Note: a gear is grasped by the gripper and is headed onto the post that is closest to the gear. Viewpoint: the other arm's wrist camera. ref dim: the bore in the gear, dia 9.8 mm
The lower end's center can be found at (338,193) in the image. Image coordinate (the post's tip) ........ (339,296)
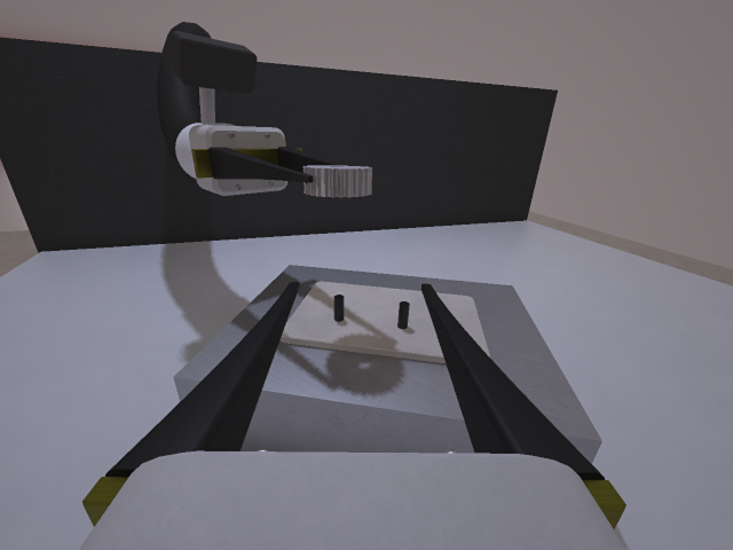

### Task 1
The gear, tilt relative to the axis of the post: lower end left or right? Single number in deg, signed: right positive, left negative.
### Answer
0

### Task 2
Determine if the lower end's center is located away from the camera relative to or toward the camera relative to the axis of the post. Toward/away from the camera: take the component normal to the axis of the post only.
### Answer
toward

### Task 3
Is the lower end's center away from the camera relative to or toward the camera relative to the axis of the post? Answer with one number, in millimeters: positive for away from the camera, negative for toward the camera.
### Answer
-9.1

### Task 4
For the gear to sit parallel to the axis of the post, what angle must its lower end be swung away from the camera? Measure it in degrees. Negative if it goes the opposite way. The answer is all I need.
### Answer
3

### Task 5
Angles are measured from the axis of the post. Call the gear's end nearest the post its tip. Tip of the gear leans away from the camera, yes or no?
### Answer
No
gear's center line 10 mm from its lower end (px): (337,178)
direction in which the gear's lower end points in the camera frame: [-0.02, 0.93, 0.37]
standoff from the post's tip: 85.9 mm
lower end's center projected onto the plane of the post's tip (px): (338,301)
